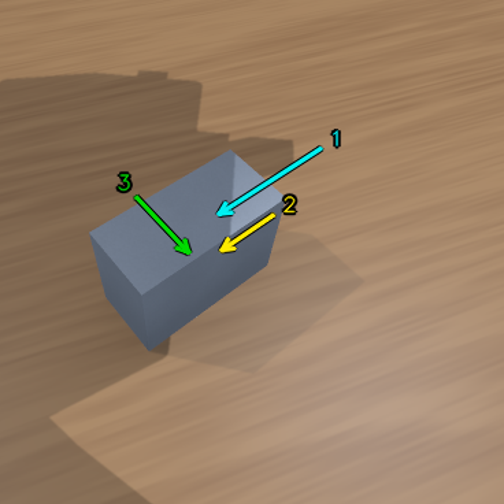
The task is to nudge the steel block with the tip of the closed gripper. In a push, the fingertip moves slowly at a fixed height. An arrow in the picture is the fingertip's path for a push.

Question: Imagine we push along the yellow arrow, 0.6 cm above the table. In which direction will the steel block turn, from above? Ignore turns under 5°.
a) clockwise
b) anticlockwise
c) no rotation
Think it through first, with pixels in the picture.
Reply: The push goes from (273, 215) to (222, 250).
In the picture, it goes mostly left.
The center of mass is at (189, 251). Projected to the push's height, it's at (188, 273).
The push's line passes through the center of mass.
Pushing left, through the center of mass, slides it with almost no turn.
Answer: c
